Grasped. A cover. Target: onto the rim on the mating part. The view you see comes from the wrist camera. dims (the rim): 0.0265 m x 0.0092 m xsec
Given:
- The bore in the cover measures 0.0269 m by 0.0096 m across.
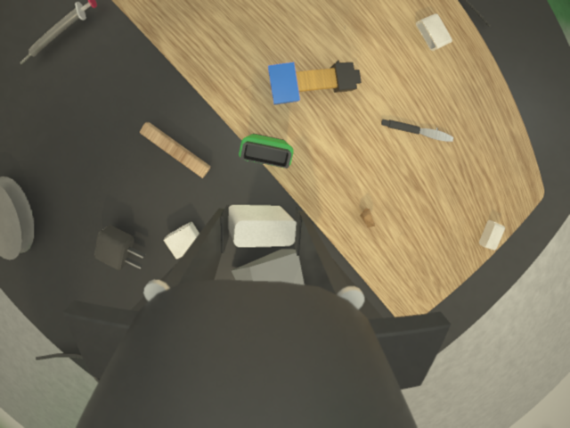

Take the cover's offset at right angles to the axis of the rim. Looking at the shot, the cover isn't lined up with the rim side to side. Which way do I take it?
Right
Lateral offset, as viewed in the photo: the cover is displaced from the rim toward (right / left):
Left
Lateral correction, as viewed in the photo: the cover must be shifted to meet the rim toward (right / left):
Right
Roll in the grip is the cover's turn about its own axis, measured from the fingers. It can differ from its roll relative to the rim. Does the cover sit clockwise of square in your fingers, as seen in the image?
Yes
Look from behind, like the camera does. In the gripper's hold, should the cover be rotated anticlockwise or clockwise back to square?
It should be rotated anticlockwise by 5 degrees.
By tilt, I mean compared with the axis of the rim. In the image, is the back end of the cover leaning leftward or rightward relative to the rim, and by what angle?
Rightward, 17°
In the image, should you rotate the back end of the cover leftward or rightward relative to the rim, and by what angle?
Leftward, 17°
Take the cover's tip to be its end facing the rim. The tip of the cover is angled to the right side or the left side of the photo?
It is angled to the left side.
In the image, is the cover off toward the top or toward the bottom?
Bottom
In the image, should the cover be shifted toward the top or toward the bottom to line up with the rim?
Toward the top
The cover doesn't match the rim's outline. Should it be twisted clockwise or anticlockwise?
clockwise
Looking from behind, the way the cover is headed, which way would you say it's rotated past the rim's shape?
Counterclockwise.
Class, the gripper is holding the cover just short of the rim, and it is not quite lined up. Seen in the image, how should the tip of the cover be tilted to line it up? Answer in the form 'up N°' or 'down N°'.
down 4°
